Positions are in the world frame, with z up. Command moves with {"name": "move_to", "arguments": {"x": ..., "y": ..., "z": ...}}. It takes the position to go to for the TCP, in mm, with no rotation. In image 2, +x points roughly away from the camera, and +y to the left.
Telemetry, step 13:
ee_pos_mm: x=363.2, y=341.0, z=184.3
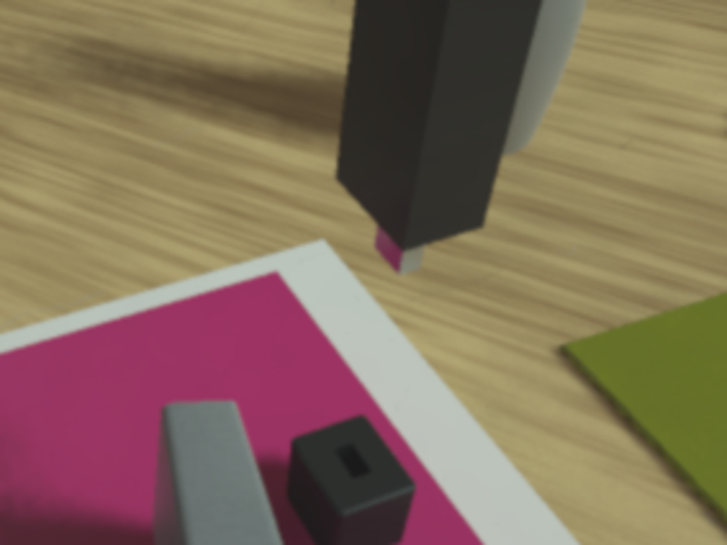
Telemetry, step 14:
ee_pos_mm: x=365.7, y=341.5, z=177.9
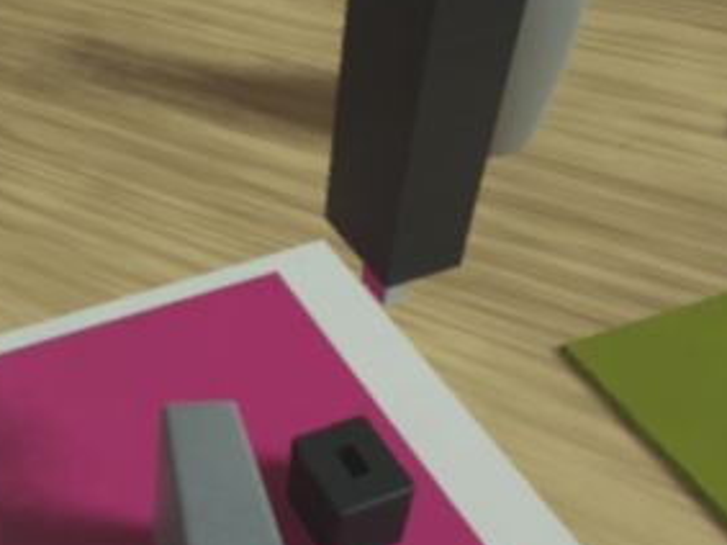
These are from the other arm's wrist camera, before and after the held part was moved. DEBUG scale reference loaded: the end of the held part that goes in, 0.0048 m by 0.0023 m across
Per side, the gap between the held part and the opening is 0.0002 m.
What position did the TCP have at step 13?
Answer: x=363.2, y=341.0, z=184.3
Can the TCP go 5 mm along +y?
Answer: {"name": "move_to", "arguments": {"x": 365.7, "y": 346.5, "z": 177.9}}
